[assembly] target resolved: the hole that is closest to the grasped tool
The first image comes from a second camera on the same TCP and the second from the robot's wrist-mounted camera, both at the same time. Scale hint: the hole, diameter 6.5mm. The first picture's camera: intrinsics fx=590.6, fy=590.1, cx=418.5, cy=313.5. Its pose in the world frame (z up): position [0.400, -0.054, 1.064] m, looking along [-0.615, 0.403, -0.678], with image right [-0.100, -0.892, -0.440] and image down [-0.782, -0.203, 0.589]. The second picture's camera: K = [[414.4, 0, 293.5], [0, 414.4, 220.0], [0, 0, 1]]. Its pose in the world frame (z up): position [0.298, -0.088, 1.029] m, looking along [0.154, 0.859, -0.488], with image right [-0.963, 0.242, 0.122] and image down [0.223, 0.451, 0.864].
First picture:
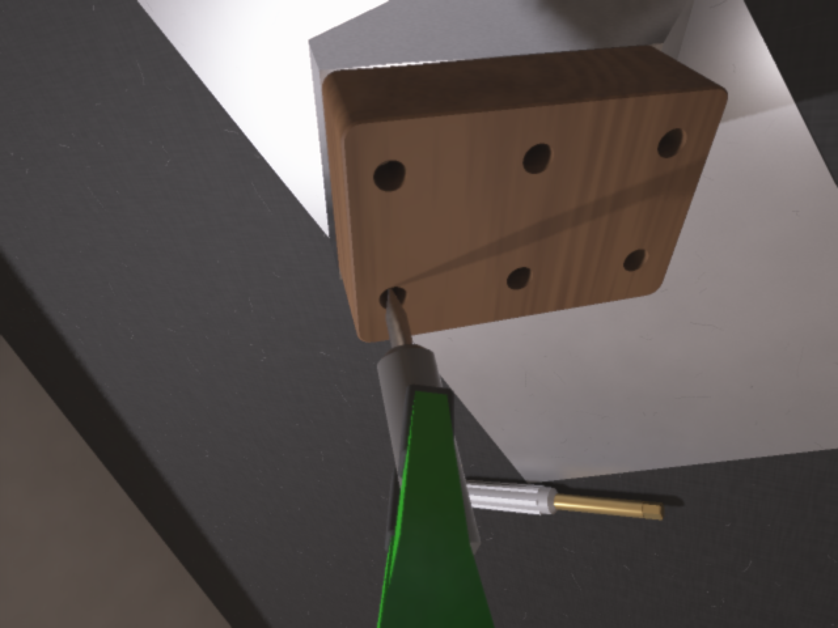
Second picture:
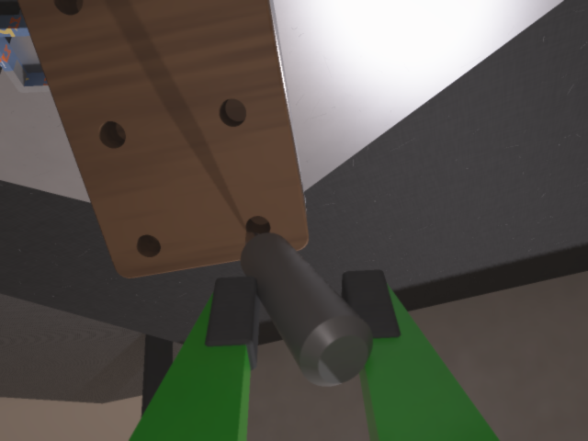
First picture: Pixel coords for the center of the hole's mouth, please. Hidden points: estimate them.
[393, 298]

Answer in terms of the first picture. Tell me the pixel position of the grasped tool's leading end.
[390, 289]

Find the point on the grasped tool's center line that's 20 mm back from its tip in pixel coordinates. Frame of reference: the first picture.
[408, 373]

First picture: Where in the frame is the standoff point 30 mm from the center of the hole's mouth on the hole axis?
[429, 400]

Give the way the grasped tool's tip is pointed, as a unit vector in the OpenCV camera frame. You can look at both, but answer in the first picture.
[-0.21, -0.86, 0.47]

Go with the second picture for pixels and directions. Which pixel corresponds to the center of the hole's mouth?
[258, 227]

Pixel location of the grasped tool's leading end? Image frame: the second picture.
[247, 232]

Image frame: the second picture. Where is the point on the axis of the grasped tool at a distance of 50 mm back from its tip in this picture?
[326, 337]

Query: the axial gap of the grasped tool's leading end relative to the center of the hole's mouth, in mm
0 mm

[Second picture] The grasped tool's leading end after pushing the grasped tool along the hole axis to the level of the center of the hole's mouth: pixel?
[247, 232]

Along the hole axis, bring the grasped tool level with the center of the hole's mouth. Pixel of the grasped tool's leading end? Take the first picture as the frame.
[389, 288]

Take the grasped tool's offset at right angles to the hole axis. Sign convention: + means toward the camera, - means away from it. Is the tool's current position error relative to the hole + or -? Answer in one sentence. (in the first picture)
The error is +.

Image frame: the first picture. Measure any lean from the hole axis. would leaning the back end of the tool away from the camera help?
no

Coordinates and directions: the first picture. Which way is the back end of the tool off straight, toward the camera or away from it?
Away from the camera, by 19°.

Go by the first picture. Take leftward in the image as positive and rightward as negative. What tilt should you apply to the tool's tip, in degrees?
6°

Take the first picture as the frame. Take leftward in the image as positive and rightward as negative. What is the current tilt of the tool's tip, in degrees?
-6°
